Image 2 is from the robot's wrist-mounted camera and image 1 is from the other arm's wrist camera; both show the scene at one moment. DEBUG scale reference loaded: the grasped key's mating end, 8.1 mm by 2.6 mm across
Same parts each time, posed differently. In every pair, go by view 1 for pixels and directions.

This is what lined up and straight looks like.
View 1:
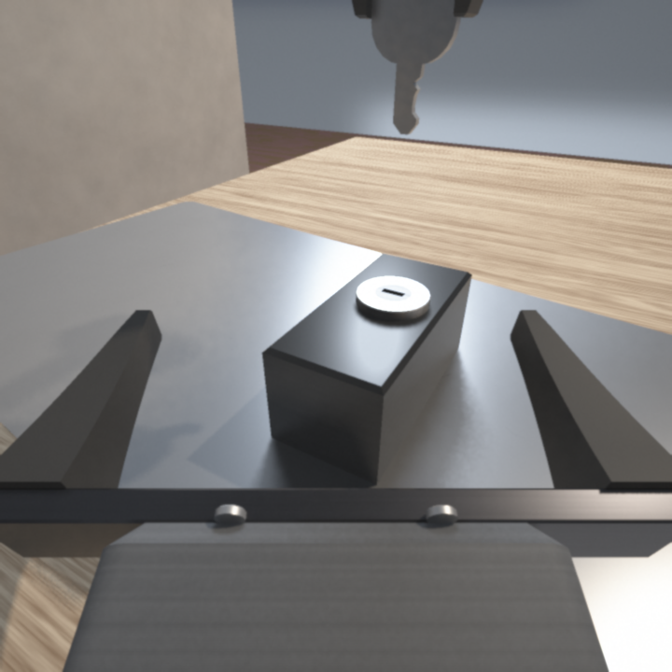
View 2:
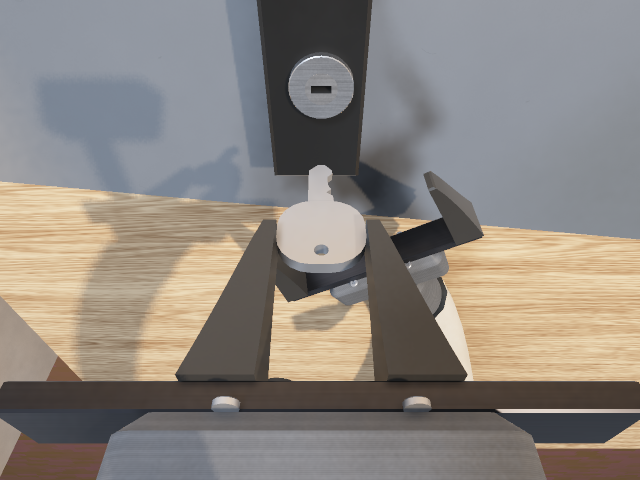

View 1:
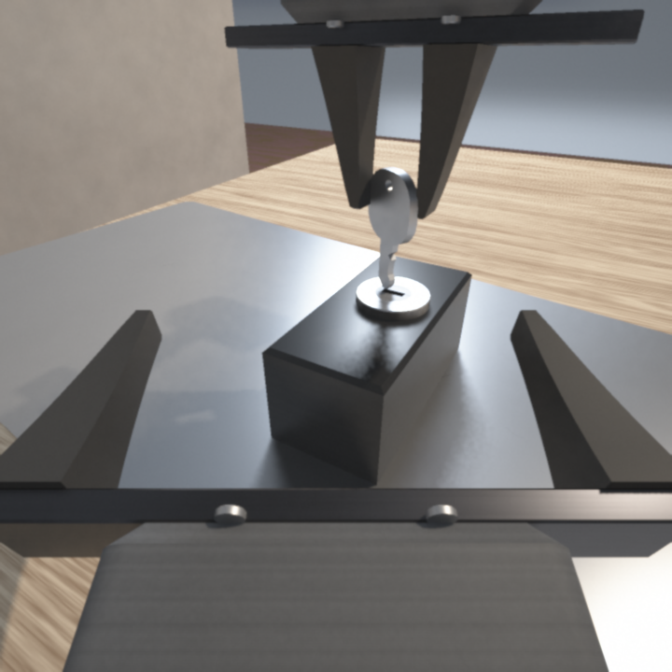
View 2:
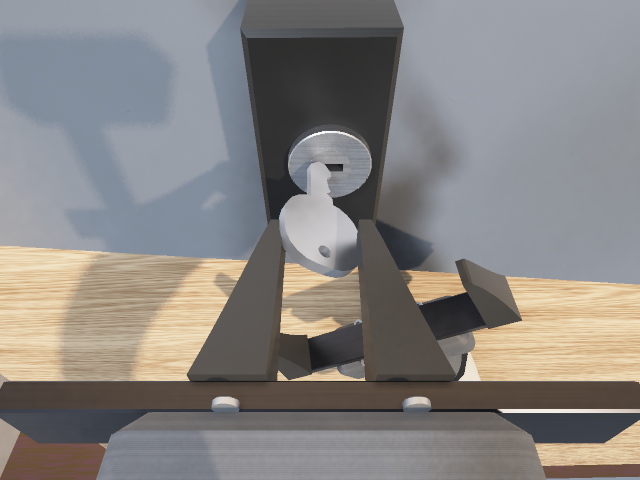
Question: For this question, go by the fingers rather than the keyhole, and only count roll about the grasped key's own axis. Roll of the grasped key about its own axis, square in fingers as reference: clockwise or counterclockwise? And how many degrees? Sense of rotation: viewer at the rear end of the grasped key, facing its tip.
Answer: 31° clockwise
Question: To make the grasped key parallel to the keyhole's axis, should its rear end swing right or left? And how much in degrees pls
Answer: 0°
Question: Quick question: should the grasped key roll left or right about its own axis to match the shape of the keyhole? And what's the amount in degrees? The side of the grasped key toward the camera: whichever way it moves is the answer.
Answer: 31° right
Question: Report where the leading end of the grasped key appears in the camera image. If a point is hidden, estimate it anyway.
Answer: (386, 287)

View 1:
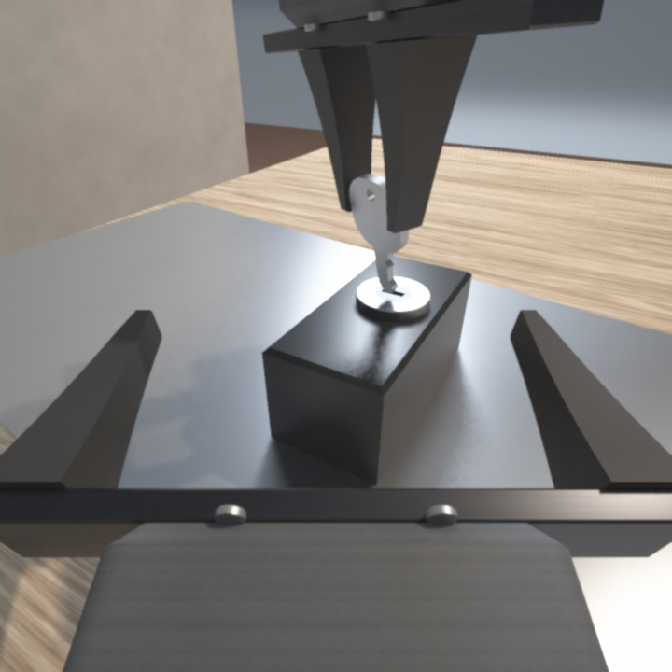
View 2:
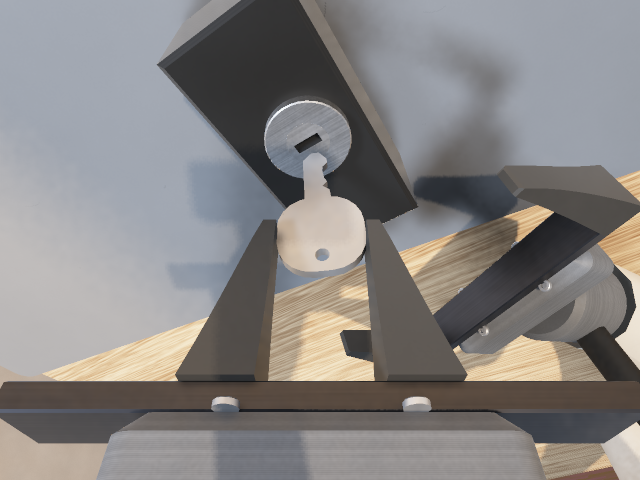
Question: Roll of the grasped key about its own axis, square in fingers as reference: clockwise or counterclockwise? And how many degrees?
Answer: 5° counterclockwise
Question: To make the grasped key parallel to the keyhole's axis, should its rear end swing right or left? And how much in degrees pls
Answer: 10° right
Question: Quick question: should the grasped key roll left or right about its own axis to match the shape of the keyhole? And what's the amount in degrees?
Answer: 26° right
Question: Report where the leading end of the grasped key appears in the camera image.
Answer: (389, 291)

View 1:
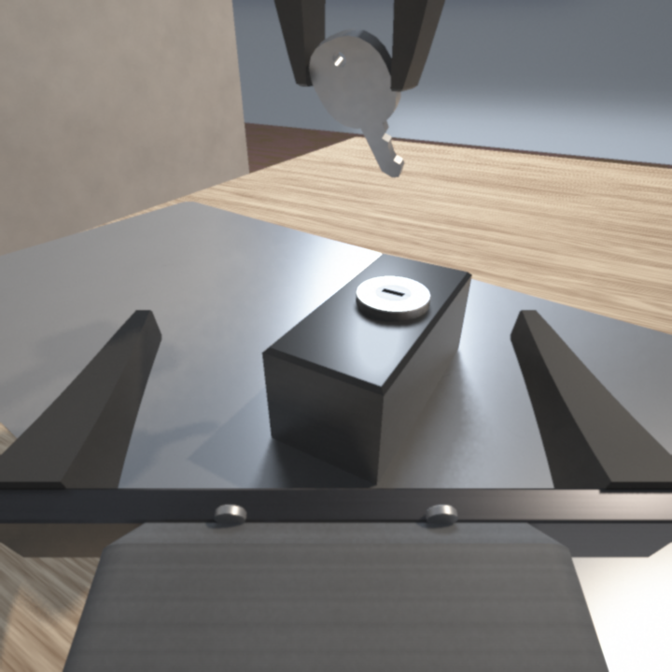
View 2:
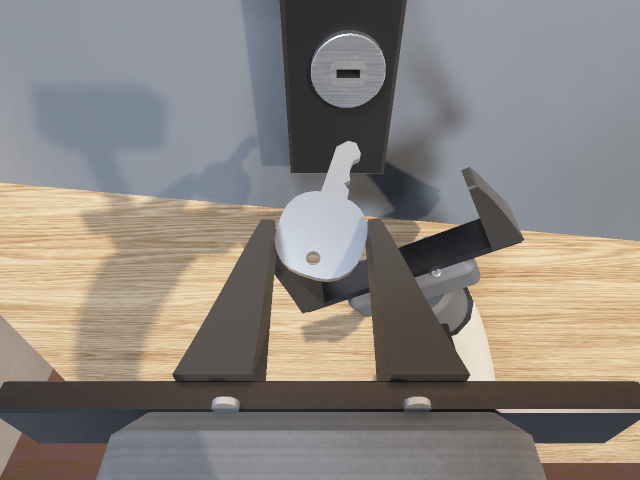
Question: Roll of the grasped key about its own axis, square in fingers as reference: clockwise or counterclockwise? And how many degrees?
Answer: 0°
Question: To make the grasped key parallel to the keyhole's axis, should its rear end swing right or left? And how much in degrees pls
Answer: 26° right
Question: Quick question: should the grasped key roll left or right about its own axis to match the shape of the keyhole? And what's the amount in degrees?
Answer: 4° right
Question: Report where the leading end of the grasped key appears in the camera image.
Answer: (397, 174)

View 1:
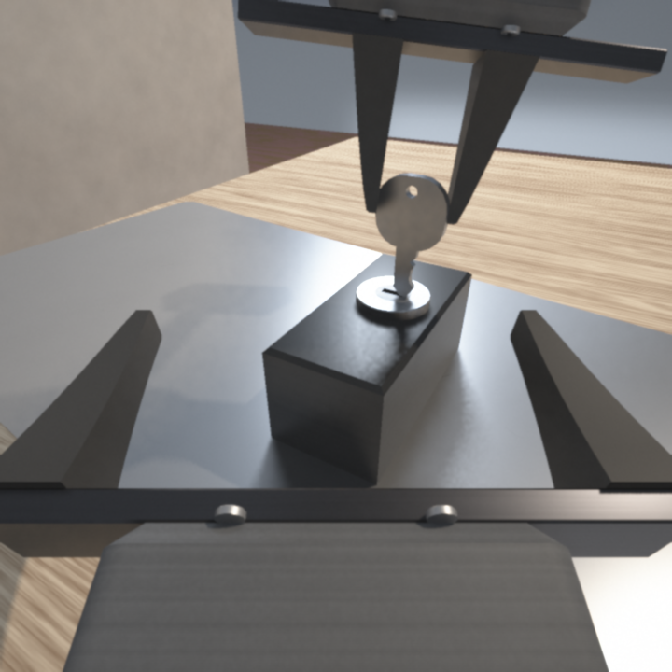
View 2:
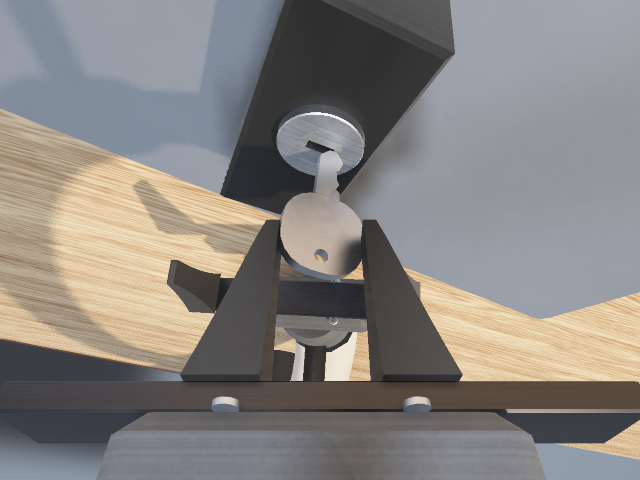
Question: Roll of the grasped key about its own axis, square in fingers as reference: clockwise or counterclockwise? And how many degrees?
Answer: 22° clockwise
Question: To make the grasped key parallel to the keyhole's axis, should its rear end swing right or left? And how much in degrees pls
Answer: 0°
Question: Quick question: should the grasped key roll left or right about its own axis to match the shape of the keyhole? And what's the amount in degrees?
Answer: 0°
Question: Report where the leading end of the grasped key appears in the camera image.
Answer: (403, 294)

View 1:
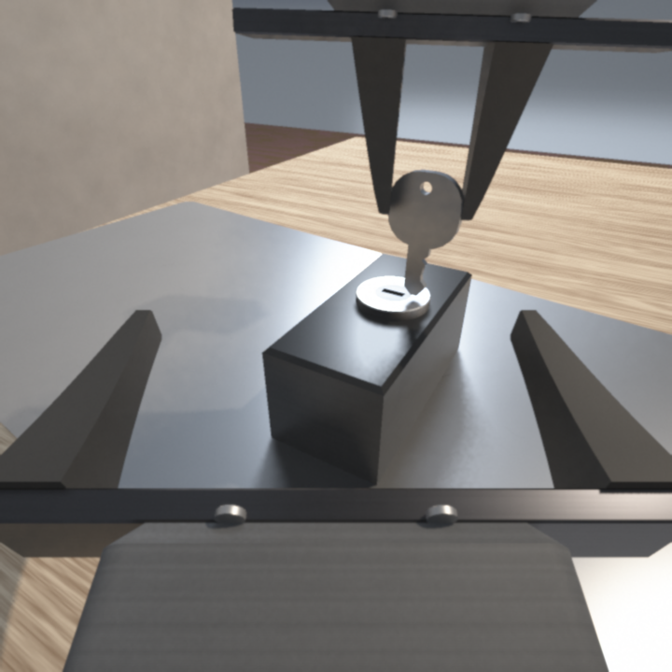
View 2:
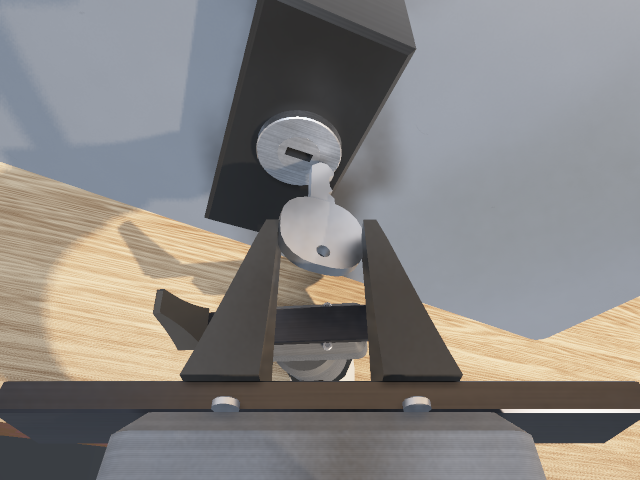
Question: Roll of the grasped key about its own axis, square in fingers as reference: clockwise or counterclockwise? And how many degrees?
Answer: 21° clockwise
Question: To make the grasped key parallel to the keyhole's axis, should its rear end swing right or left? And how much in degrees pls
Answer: 1° left
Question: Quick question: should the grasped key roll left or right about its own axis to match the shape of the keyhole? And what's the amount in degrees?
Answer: 0°
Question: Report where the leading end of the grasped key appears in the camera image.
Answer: (414, 294)
